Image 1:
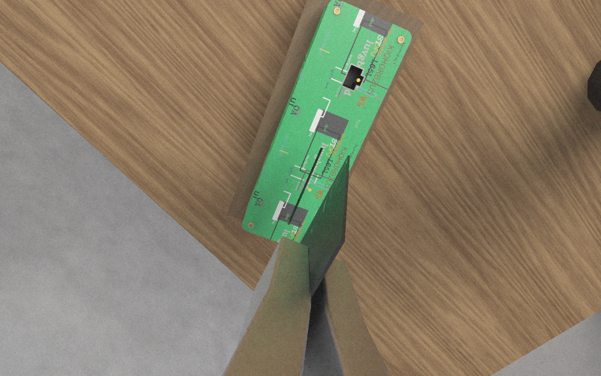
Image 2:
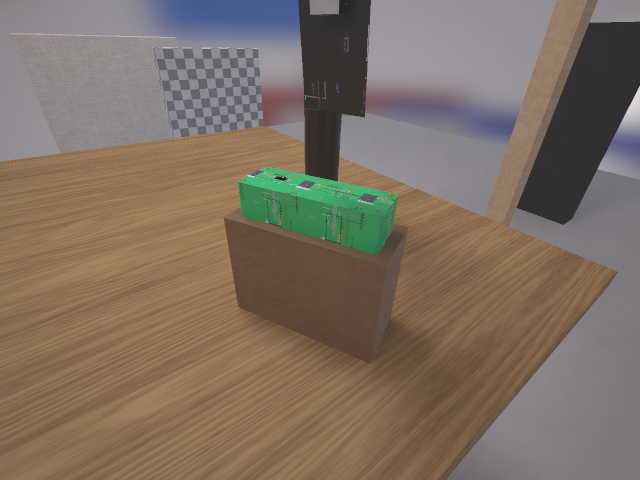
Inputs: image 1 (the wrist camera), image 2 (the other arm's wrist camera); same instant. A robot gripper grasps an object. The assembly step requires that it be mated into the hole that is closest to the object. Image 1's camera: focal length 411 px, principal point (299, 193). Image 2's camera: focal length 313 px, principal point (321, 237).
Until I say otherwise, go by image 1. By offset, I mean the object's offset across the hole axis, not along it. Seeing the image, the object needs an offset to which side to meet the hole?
The left
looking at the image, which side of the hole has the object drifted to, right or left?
right
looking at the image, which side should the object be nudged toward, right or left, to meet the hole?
left
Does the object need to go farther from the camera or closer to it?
Farther from the camera, by 15.0 mm.
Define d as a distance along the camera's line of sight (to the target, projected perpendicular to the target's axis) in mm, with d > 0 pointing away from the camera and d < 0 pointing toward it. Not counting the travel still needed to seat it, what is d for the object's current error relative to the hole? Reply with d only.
-15.0
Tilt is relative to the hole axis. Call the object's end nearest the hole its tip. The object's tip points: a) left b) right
b
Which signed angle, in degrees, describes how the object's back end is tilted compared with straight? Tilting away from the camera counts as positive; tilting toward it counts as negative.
-3°
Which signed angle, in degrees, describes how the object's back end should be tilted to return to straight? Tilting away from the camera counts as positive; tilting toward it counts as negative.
+3°
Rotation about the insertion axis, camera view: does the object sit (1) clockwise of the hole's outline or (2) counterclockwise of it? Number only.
1
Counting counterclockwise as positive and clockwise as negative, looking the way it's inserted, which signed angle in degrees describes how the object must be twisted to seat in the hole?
4°
